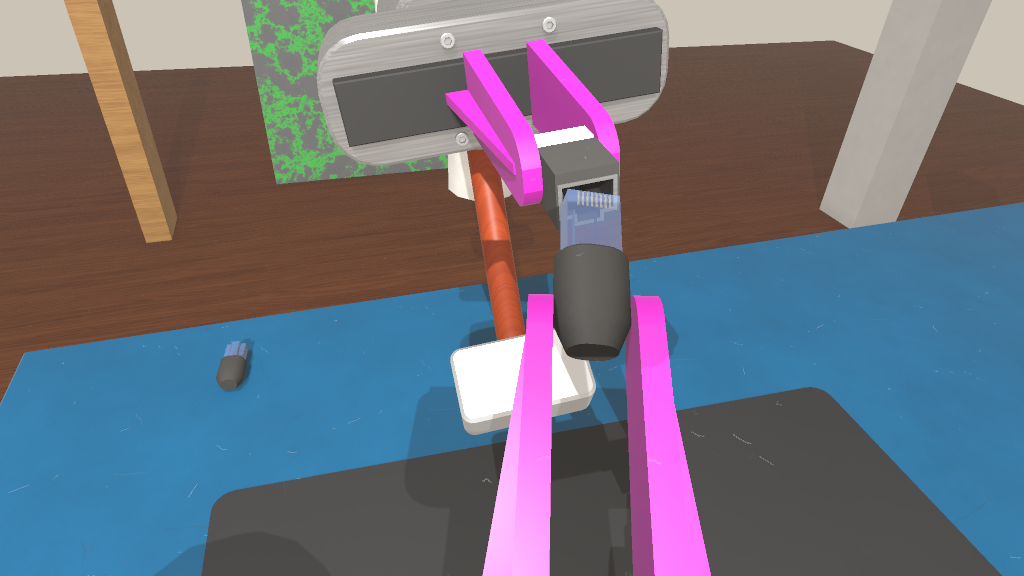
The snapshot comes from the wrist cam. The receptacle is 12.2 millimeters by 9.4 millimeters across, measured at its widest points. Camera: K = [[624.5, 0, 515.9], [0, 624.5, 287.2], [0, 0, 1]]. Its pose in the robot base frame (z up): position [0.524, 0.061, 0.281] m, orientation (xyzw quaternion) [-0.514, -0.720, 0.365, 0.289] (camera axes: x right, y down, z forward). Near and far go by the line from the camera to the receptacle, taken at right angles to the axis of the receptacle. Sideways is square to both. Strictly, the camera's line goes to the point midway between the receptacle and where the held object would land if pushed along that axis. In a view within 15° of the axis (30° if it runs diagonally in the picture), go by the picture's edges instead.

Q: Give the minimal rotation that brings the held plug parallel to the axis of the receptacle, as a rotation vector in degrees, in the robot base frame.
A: [15, -25, 14]
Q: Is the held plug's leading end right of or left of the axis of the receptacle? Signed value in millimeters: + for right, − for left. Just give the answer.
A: -0.1
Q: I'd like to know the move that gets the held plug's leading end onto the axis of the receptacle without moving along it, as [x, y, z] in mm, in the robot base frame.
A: [-0.9, 1.6, -2.2]
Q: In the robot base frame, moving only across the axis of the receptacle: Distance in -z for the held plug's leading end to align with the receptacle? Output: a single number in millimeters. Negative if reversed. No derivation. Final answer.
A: 2.2
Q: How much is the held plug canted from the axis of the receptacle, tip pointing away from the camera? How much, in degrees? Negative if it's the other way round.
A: -15
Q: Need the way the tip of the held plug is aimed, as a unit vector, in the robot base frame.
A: [-0.85, -0.25, 0.46]
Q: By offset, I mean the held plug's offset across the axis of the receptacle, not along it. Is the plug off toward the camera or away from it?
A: toward
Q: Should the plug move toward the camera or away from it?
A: away
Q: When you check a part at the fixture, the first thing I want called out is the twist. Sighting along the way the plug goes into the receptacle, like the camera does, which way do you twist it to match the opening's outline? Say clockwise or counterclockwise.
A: counterclockwise
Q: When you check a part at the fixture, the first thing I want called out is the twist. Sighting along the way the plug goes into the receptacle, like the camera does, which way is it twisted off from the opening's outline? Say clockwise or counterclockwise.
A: clockwise
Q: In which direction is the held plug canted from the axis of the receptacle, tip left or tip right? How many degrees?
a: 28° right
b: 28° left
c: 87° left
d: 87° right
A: a
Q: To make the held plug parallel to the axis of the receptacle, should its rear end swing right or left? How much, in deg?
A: 28° right
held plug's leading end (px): (589, 200)
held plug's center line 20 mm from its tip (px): (591, 280)
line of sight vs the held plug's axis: 54°
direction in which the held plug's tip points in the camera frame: [0.04, -0.88, 0.47]
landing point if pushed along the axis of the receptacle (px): (581, 189)
